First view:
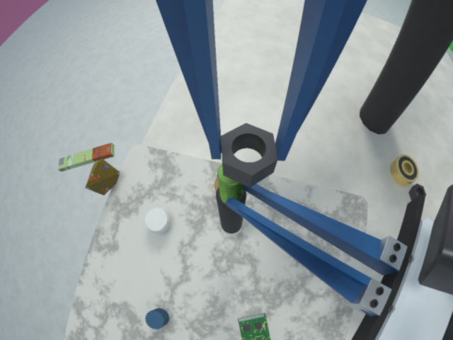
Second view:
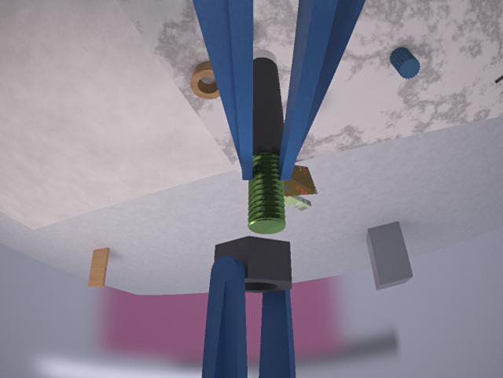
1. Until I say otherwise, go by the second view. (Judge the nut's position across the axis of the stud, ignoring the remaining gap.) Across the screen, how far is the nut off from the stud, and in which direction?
4.7 mm to the left
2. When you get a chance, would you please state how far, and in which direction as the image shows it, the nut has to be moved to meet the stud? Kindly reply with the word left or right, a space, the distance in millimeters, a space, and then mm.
right 4.7 mm
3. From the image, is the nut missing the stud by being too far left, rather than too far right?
Yes
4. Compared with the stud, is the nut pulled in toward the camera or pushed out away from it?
Pulled in
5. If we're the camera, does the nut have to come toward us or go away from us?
away from us
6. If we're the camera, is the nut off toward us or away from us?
toward us
